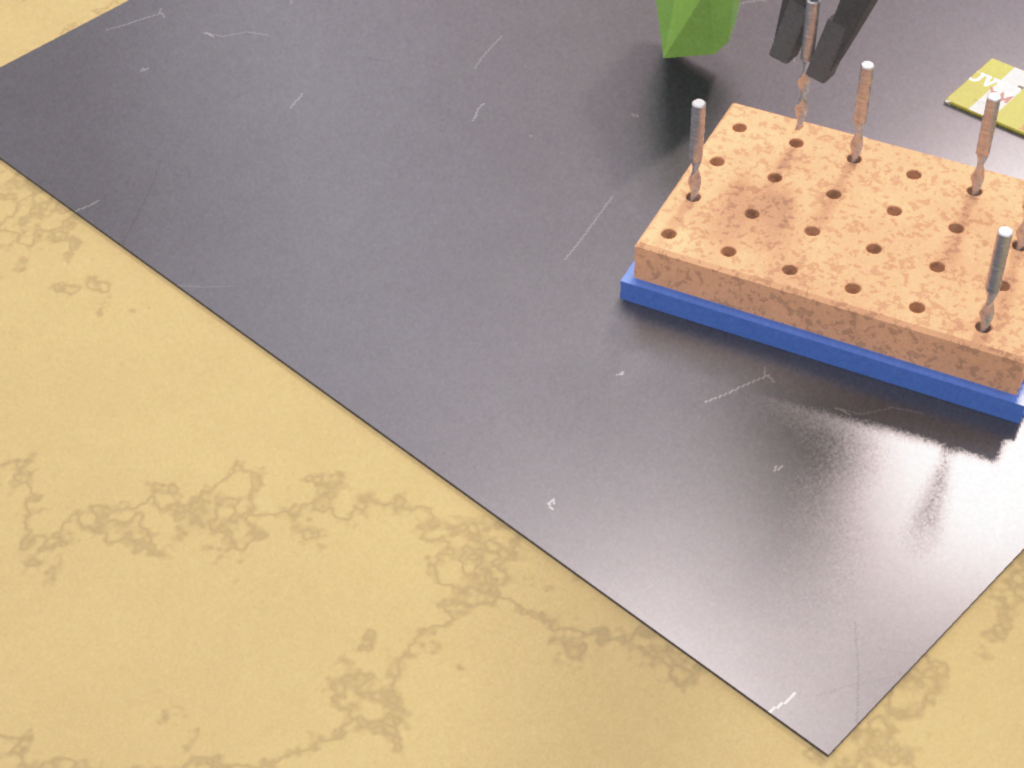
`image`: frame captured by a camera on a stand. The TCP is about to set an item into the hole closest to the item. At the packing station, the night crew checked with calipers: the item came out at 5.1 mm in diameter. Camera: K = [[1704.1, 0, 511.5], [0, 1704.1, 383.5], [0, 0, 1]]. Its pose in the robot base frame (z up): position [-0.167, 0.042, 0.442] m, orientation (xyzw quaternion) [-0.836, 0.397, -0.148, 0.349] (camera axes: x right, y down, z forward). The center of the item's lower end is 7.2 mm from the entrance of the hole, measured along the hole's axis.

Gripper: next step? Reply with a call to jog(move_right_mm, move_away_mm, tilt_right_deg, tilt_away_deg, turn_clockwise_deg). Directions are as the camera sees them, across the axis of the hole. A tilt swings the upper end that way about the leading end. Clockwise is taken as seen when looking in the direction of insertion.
jog(-0.4, -0.4, 0, 0, 0)
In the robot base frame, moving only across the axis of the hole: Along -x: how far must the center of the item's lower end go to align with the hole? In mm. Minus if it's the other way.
0.6
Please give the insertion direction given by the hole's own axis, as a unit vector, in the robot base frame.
[0.00, 0.00, -1.00]
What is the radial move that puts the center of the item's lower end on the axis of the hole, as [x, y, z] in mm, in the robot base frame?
[-0.6, 0.2, 0.0]
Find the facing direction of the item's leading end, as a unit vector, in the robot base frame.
[0.00, 0.00, -1.00]
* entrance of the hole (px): (796, 142)
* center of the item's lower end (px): (799, 127)
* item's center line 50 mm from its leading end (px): (811, 18)
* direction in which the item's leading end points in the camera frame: [0.03, 0.70, 0.71]
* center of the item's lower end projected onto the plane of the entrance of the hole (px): (797, 142)
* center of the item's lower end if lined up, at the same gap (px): (797, 128)
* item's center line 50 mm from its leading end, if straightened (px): (811, 18)
